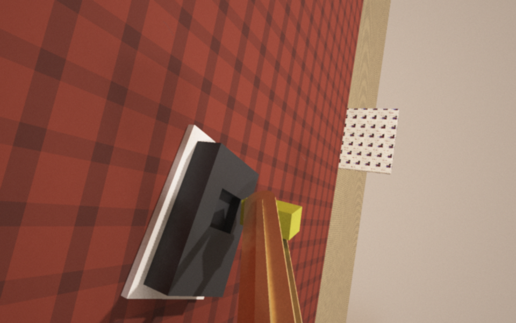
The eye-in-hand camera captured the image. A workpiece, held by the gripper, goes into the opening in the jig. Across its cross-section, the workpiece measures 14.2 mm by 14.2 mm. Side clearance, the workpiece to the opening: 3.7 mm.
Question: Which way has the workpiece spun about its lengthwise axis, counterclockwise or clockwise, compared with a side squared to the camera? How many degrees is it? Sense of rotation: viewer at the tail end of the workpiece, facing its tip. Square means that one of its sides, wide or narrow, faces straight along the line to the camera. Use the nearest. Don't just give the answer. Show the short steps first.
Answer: Across its tip, its midline runs from (246, 220) to (248, 197)
Square to the camera, that would run from (243, 221) to (250, 196)
So it's rolled about 24° counterclockwise
Final answer: Counterclockwise, 24°
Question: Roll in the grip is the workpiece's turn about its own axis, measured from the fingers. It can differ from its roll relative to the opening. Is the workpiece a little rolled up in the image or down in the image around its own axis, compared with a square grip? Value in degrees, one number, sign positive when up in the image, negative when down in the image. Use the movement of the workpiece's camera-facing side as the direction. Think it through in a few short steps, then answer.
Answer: Across its tip, its midline runs from (246, 220) to (248, 197)
Square in the fingers, that would run from (249, 217) to (245, 199)
So it's rolled about 26° up in the image
Final answer: 26
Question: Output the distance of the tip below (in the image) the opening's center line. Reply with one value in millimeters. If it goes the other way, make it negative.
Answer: -4.2
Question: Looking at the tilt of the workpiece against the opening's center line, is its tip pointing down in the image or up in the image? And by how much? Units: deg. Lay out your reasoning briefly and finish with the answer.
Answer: Tip at (247, 208)
20 mm back along its center line: (278, 218)
If it were straight, that would be at (278, 215)
The difference has a component of 2.2 px down in the image
At about 1.88 px/mm, that's 2.2 / 1.88 = 1.2 mm
Its tail end leans asin(1.2 / 20) = 3° that way, so its tip points up in the image
Final answer: Up, 3°
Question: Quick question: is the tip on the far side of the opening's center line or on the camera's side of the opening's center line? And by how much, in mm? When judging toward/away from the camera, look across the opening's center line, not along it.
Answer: Far side, 6.4 mm
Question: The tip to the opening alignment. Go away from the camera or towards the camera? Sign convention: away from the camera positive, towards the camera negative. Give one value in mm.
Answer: -6.4
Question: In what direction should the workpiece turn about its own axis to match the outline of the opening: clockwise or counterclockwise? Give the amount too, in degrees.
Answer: Clockwise, 31°
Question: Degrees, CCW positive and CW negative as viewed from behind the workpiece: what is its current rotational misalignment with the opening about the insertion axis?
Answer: 31°
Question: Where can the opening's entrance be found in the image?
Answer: (226, 211)
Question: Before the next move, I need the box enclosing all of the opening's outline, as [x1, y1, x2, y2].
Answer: [209, 188, 241, 234]
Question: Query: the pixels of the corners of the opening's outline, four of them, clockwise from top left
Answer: (222, 188), (241, 199), (230, 234), (209, 226)
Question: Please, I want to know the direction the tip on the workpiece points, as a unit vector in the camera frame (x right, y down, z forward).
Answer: [-0.87, -0.17, 0.47]
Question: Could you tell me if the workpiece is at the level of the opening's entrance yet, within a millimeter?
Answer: No
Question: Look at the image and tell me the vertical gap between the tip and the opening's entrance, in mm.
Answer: 9.2 mm
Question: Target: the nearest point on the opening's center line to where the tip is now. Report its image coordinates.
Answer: (239, 215)
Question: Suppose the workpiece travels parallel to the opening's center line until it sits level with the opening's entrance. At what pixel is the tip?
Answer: (234, 206)
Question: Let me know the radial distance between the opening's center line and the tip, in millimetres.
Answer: 7.7 mm
